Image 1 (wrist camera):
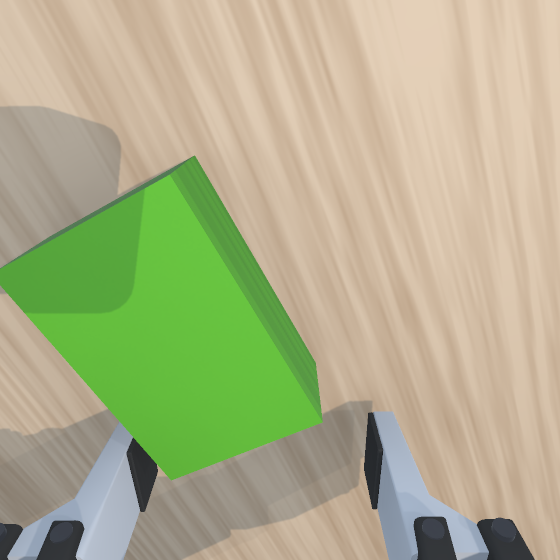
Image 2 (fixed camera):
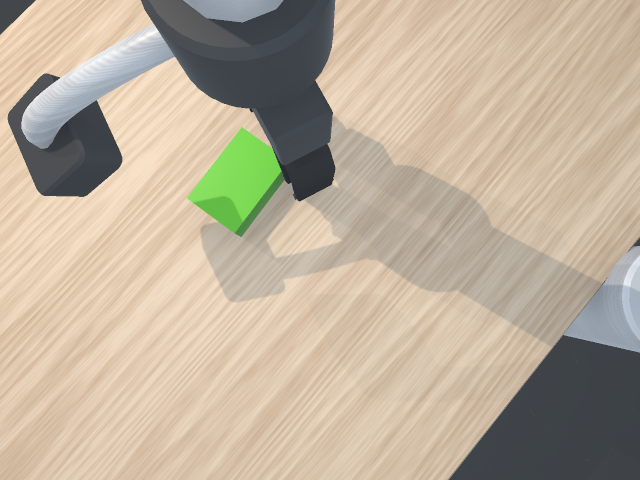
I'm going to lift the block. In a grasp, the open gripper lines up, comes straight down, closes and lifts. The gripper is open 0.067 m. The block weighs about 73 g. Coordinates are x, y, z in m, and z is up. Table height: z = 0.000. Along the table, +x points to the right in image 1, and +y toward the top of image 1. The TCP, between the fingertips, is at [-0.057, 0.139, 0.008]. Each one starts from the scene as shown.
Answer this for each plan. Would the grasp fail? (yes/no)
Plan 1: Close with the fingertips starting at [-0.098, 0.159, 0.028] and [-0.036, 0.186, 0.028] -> yes
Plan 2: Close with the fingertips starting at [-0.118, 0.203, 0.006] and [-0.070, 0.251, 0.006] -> yes
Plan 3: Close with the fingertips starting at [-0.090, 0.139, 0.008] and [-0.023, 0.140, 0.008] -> yes
